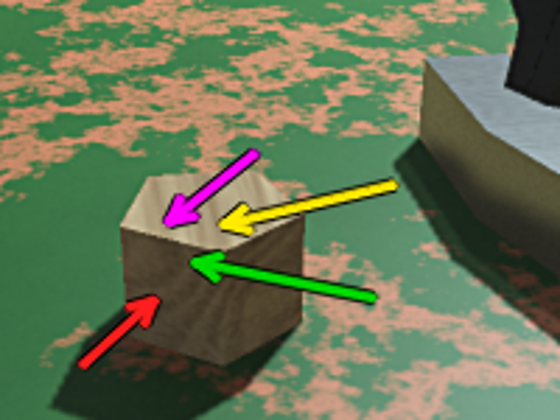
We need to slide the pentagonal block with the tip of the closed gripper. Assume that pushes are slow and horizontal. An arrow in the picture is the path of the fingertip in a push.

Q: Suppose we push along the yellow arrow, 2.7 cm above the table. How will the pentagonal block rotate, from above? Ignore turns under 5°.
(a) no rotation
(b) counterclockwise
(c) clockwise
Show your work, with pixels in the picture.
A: The push goes from [393, 185] to [224, 224].
In the picture, it goes mostly left.
The center of mass is at [211, 261]. Projected to the push's height, it's at [210, 228].
The push's line passes through the center of mass.
Pushing left, through the center of mass, slides it with almost no turn.
Answer: a
